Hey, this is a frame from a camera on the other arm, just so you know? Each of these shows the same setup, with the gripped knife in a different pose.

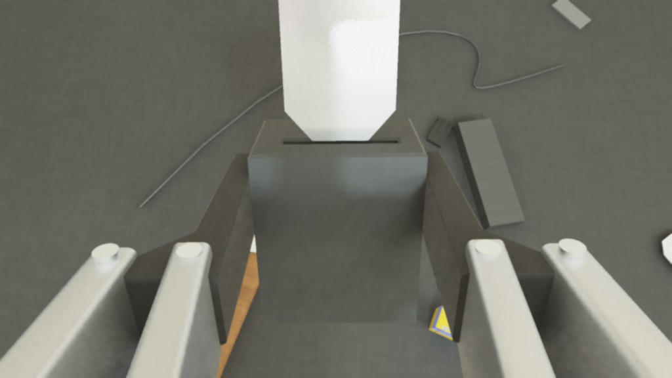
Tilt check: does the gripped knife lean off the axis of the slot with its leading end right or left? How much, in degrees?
0°

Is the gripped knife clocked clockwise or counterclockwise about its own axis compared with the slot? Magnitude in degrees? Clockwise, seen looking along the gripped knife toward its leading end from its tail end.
0°

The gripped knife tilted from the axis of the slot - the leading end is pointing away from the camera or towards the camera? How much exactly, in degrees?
0°

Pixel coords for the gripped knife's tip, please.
[340, 140]

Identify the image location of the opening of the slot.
[340, 140]

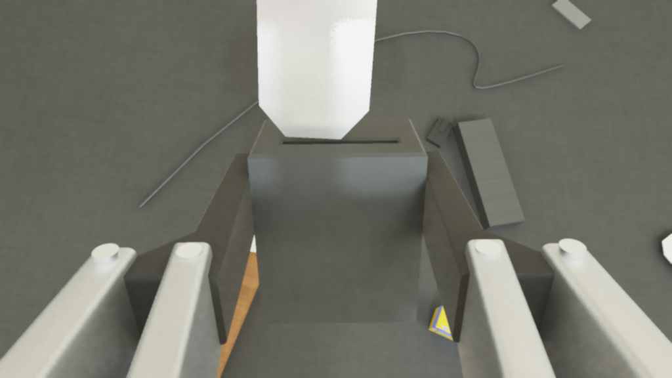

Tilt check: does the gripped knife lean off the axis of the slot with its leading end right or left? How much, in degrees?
left, 3°

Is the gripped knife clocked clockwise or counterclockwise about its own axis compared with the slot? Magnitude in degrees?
clockwise, 1°

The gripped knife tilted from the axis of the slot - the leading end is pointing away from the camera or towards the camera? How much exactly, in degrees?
0°

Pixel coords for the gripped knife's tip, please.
[313, 137]

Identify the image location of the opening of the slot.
[340, 140]

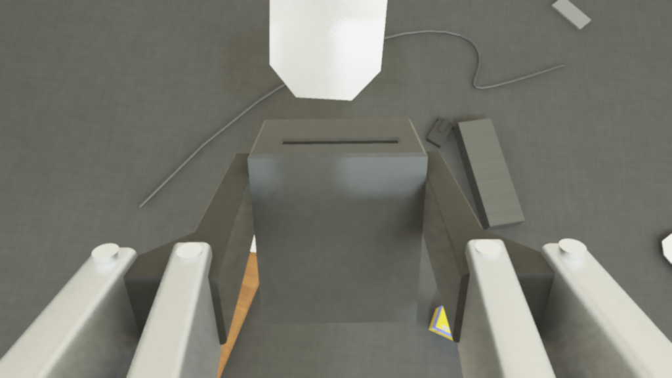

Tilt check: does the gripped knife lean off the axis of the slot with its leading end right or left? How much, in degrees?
left, 4°

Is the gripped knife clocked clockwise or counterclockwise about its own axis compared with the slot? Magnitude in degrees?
0°

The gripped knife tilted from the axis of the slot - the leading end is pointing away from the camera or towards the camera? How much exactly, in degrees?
away, 2°

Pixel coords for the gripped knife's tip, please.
[323, 98]

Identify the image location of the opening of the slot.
[340, 140]

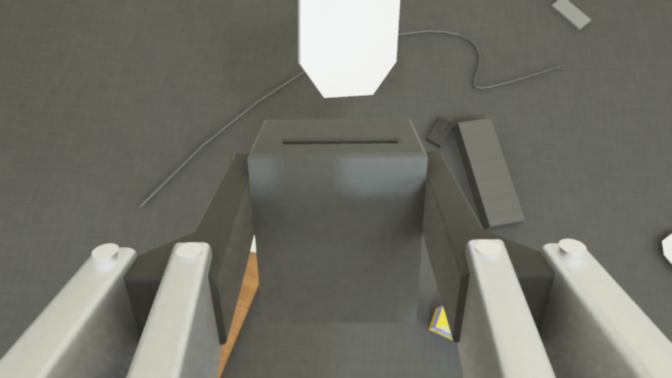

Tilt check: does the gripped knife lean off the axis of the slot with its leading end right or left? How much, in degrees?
left, 2°

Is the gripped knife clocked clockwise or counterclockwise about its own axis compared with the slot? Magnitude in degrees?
counterclockwise, 32°

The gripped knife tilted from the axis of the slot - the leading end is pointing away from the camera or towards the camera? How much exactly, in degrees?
towards, 6°

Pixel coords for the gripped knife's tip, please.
[348, 95]

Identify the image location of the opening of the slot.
[340, 140]

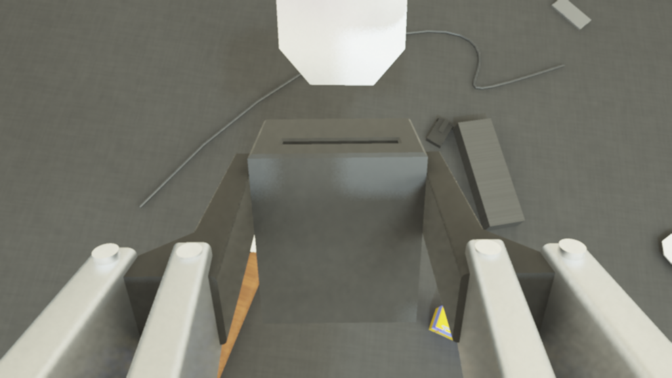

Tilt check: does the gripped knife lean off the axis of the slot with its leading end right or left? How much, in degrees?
0°

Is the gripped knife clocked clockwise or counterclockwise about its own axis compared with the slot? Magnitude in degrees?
clockwise, 5°

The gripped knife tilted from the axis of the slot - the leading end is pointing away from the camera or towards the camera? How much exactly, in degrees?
0°

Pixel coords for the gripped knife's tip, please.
[341, 84]

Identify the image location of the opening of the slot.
[340, 140]

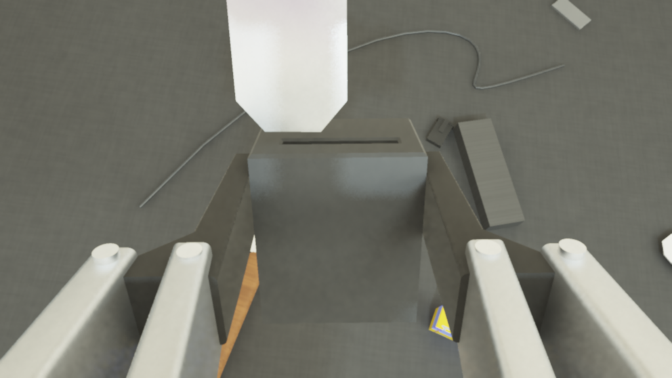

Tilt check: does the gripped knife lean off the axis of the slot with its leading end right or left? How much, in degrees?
0°

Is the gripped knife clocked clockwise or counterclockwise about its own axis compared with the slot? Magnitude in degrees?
clockwise, 3°

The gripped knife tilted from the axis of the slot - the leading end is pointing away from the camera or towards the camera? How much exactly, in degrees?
towards, 1°

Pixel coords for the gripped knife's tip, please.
[293, 131]

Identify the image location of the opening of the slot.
[340, 140]

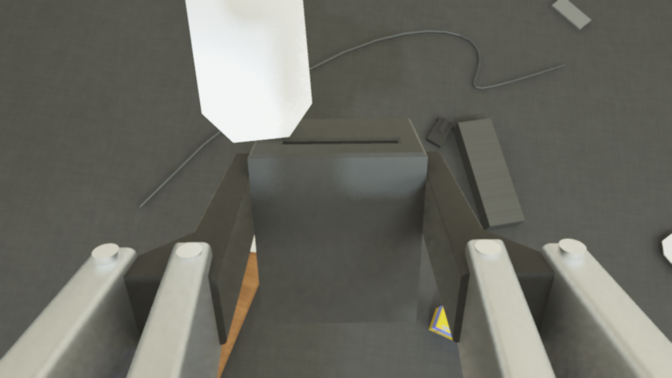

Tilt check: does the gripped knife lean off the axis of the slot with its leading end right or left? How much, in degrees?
right, 3°

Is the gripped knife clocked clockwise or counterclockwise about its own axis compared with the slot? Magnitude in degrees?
counterclockwise, 10°

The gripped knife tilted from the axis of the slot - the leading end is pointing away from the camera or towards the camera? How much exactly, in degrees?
towards, 10°

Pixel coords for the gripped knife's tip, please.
[261, 139]

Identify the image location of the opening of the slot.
[340, 140]

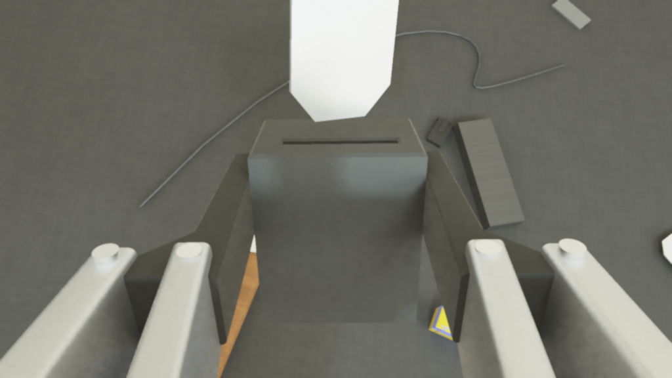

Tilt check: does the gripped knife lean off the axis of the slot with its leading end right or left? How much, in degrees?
left, 4°

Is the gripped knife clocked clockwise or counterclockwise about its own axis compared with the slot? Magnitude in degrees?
counterclockwise, 27°

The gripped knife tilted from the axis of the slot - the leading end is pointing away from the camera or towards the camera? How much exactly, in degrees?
away, 2°

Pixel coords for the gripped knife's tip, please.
[340, 118]

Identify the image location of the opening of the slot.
[340, 140]
